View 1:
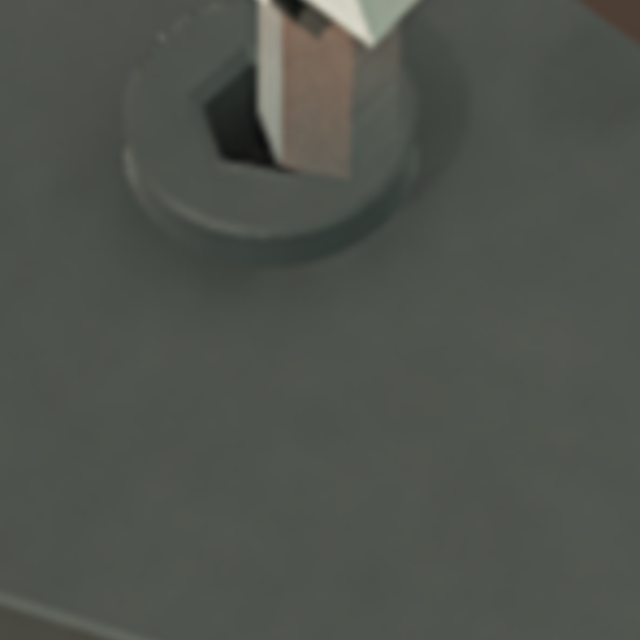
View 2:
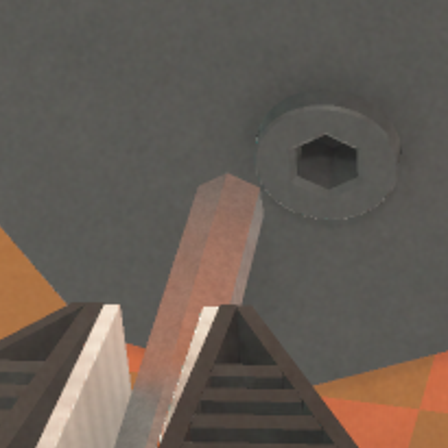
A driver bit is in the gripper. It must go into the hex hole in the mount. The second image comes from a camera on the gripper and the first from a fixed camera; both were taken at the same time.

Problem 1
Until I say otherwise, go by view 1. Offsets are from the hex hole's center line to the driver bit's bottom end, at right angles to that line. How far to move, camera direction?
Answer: 9.9 mm away from the camera.
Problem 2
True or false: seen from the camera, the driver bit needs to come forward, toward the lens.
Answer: False
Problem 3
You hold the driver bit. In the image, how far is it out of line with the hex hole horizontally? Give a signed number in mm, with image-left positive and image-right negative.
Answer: -3.3 mm
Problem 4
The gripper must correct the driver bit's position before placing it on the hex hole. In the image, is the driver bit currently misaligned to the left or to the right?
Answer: To the right
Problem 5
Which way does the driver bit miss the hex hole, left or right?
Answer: right
